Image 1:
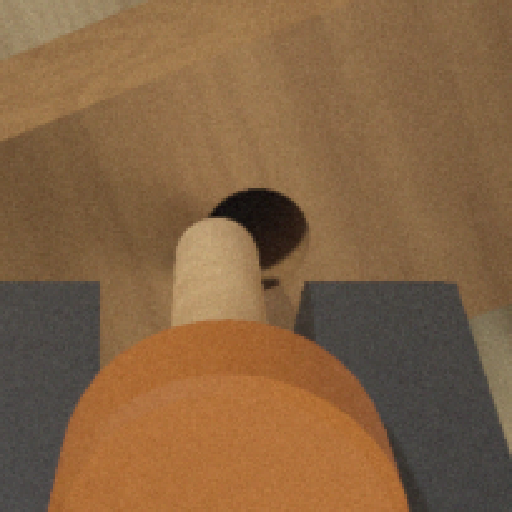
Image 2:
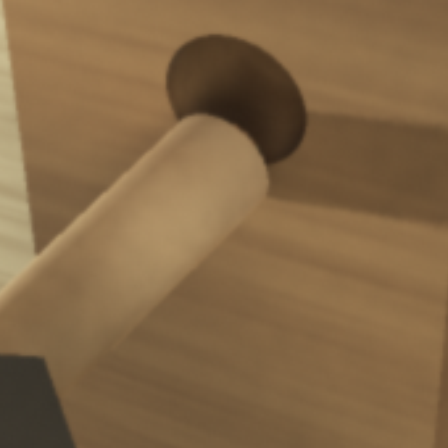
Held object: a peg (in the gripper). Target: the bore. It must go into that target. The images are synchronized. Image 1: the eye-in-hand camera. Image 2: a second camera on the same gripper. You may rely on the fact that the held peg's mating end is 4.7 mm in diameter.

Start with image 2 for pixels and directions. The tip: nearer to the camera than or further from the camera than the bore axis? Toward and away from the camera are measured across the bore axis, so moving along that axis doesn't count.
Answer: Further
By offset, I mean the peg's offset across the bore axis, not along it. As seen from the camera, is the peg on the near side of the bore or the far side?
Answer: far
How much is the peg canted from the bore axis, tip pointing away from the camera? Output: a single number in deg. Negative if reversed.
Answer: -5
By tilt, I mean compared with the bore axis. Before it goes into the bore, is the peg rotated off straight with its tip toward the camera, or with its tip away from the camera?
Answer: It's rotated with its tip toward the camera.
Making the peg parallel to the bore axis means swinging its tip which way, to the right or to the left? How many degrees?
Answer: Left, 5 deg
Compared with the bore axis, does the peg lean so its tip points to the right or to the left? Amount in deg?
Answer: Right, 5 deg
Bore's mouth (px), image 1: [255, 240]
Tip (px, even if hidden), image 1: [216, 255]
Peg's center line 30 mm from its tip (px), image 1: [222, 436]
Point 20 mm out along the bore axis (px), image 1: [295, 381]
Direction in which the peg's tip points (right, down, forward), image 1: [0.06, -0.34, 0.94]
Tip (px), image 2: [229, 153]
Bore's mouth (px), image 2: [234, 102]
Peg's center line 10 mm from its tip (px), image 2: [77, 299]
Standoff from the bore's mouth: 0.3 mm
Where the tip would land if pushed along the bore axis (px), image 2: [233, 148]
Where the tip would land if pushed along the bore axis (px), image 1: [215, 253]
